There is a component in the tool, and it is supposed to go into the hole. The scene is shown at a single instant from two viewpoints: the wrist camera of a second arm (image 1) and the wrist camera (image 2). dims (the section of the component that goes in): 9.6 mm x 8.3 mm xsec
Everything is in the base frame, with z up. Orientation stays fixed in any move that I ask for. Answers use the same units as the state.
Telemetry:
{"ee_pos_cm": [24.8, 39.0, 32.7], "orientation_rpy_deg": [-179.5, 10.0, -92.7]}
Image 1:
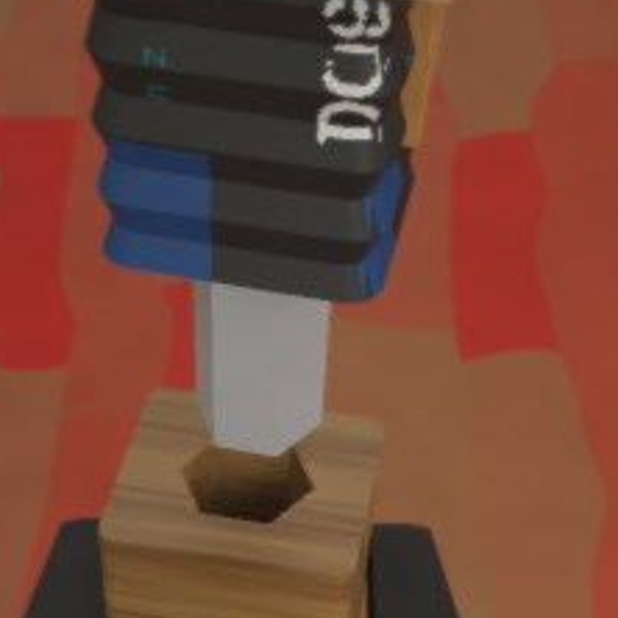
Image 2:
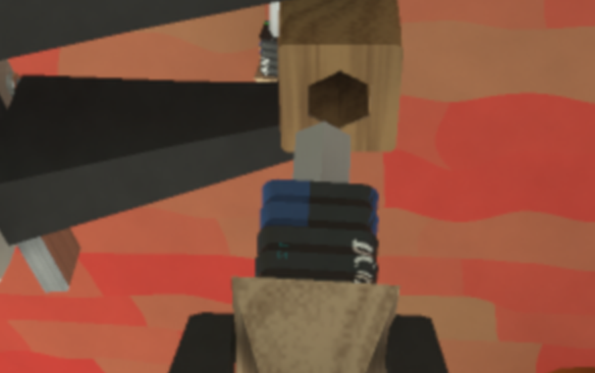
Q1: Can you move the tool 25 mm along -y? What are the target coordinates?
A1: [24.8, 36.5, 32.7]
